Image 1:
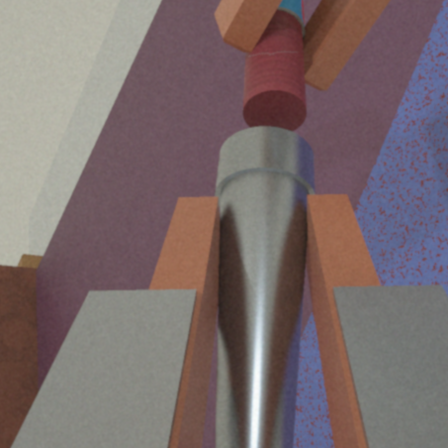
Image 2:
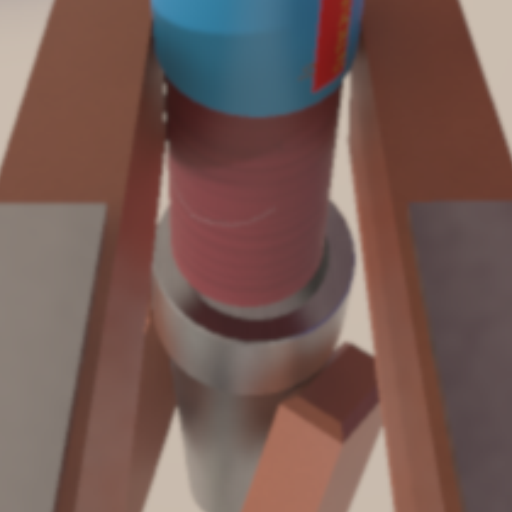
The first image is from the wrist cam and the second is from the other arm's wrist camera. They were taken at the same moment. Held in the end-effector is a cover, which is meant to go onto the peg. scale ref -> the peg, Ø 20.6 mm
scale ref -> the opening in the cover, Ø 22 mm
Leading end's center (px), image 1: (266,158)
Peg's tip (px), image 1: (274,113)
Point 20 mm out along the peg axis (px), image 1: (275,162)
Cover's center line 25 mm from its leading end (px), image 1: (263,225)
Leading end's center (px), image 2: (254,249)
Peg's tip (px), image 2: (247,238)
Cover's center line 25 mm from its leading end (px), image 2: (246,332)
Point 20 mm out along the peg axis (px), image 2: (244,312)
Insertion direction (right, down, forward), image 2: [0.02, -0.70, -0.71]
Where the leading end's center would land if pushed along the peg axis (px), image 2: (256,197)
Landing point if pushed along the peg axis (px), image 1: (266,126)

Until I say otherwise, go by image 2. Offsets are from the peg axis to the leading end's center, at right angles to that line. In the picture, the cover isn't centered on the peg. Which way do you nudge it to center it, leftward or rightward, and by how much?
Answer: Leftward, 1 mm

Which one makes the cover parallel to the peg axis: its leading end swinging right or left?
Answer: Left

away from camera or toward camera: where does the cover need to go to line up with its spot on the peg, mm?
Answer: toward camera, 6 mm

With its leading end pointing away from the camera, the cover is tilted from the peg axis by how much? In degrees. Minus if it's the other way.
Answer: 0

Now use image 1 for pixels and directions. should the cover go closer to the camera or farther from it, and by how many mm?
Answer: closer to the camera, 6 mm

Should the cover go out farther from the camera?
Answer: No

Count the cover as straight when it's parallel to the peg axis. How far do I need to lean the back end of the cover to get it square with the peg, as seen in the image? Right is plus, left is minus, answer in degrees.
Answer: 2°

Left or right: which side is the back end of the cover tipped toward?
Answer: Left
